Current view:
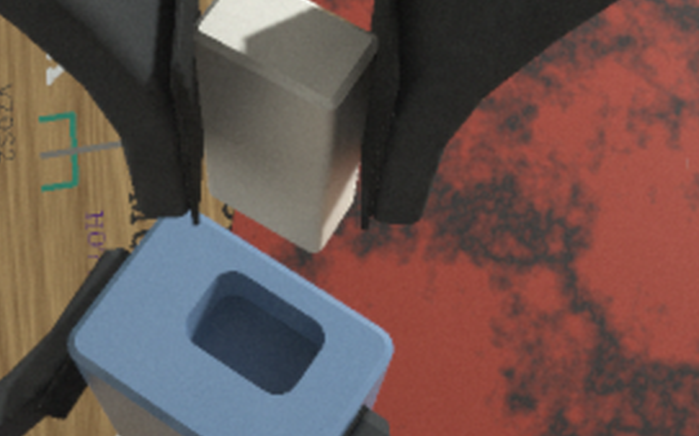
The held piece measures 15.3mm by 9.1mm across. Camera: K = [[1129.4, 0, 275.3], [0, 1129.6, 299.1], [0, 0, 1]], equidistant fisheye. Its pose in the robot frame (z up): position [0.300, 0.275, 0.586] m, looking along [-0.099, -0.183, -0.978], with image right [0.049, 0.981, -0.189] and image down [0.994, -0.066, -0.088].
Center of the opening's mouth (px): x=254, y=331
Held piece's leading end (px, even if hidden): x=280, y=195
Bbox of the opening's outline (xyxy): [175, 262, 333, 403]
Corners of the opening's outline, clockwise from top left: x=226, y=262, x=333, y=331, x=283, y=403, x=175, y=332
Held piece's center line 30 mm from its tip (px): x=284, y=63
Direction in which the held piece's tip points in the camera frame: [-0.01, 0.33, 0.95]
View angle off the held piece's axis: 24°
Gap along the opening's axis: 42.2 mm
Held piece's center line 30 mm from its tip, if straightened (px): x=284, y=63
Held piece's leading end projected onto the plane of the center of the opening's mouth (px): x=277, y=309

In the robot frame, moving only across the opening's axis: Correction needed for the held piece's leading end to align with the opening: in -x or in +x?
+x

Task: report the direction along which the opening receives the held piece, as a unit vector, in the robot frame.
[0.23, -0.20, -0.95]

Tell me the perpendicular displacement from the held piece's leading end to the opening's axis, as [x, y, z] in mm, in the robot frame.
[3.2, -3.4, 1.5]

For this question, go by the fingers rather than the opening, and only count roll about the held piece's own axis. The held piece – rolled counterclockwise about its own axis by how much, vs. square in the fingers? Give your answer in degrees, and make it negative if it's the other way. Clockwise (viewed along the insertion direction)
-30

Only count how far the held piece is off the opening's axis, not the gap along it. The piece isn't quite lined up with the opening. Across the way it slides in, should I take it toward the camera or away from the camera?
toward

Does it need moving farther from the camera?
No.

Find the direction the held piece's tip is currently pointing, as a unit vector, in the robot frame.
[0.23, -0.20, -0.95]

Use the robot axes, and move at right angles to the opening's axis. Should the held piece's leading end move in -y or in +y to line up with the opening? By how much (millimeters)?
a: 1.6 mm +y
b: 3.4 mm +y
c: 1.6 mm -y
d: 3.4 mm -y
d
